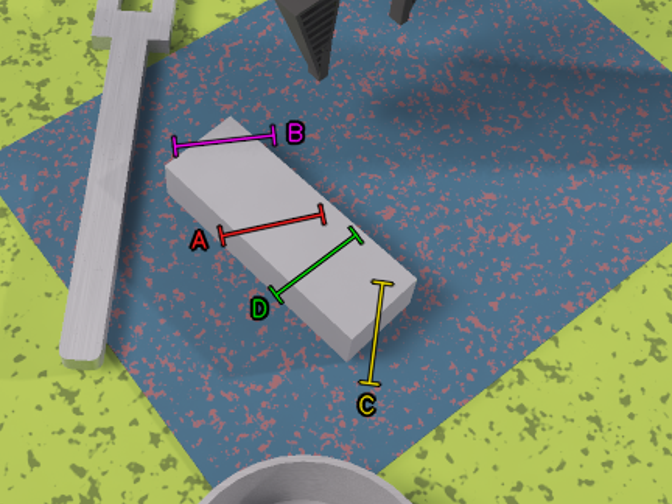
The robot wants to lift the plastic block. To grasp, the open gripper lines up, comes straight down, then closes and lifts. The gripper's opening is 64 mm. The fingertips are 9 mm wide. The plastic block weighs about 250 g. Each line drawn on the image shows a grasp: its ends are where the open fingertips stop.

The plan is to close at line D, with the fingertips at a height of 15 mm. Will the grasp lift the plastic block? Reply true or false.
true
